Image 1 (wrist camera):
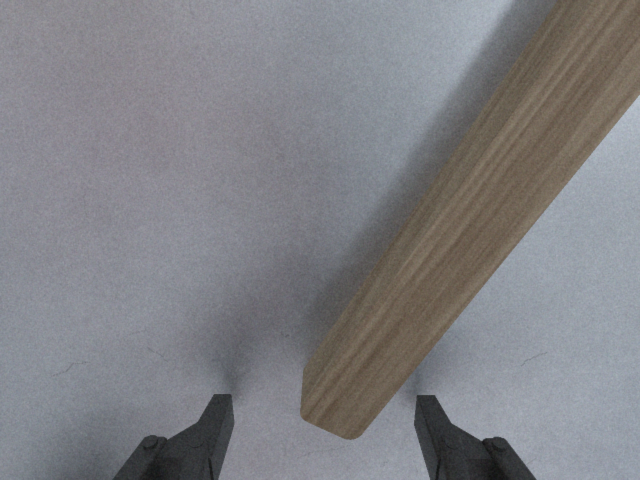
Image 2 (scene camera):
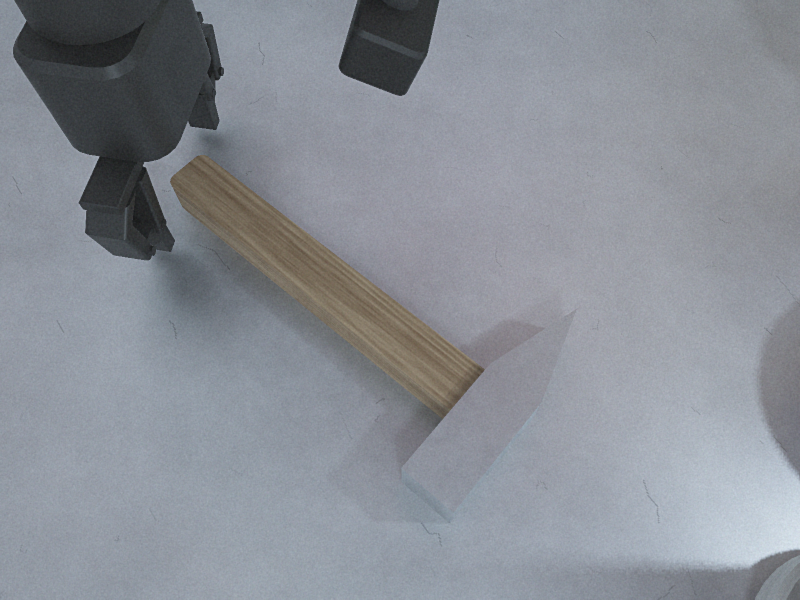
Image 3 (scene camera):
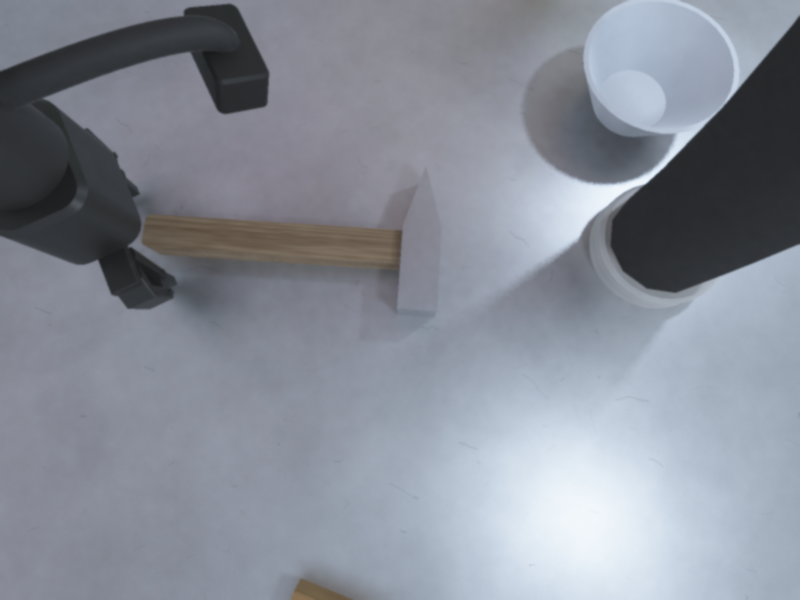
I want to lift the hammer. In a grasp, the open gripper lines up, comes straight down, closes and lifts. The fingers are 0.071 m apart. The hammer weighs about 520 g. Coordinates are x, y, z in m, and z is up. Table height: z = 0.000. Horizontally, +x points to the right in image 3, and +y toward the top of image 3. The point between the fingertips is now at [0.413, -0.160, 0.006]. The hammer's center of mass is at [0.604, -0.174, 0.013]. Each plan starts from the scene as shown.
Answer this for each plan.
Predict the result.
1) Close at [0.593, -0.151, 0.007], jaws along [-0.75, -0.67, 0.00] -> A finger hits the hammer on the way in.
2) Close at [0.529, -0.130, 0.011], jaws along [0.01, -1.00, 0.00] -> A finger hits the hammer on the way in.
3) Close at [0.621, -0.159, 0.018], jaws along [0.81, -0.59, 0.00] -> It's held firmly, and lifts cleanly.
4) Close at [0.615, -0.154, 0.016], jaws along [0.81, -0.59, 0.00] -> It's held firmly, and lifts cleanly.
